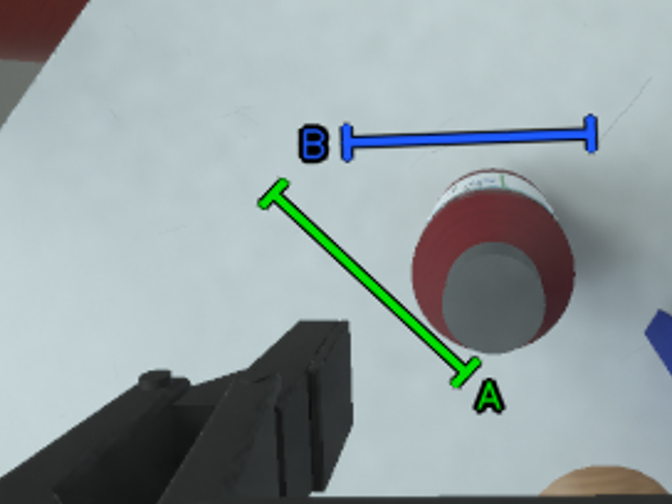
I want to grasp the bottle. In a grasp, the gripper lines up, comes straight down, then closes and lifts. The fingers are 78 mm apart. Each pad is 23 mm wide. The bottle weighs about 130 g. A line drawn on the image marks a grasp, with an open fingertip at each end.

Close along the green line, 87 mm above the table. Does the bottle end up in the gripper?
No.
